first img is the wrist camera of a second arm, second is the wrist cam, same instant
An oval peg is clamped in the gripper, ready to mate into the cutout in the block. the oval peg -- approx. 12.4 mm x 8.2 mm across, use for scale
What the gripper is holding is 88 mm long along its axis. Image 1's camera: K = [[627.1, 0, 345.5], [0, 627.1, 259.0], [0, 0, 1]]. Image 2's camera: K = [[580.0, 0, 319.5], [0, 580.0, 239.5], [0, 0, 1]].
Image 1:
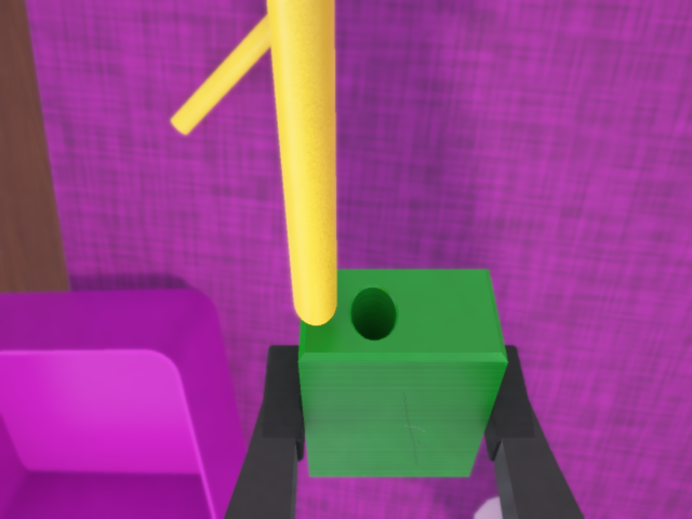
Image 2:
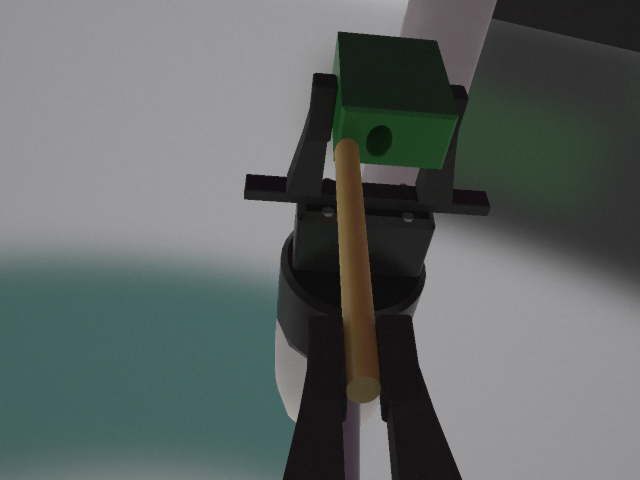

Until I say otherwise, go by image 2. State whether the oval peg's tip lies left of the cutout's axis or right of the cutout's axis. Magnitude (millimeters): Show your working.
Tip at (346, 153), cutout at (379, 141)
Gap along the axis ≈ 5.7 mm
Pushed straight in, it lands at (346, 142)
Its miss has a component of 33.0 px left
Scale that way ≈ 2.94 px/mm
Offset = 33.0 / 2.94 = 11.2 mm
=> 11.2 mm left
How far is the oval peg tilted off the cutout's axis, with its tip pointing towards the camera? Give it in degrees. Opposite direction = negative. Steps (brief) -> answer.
Tip at (346, 153)
50 mm back along its center line: (354, 266)
If it were straight, that would be at (353, 266)
The difference has a component of 0.1 px away from the camera
At about 2.37 px/mm, that's 0.1 / 2.37 = 0.0 mm
Its rear end leans asin(0.0 / 50) = 0° that way
=> 0
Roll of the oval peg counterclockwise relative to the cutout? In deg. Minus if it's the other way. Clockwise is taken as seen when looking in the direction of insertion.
6
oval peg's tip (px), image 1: (315, 298)
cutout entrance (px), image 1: (373, 311)
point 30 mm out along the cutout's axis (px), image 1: (379, 196)
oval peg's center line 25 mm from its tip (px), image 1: (310, 199)
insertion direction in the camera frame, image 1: [0.00, 0.68, 0.73]
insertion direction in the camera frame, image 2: [-0.01, -0.73, 0.69]
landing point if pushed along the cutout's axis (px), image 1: (316, 317)
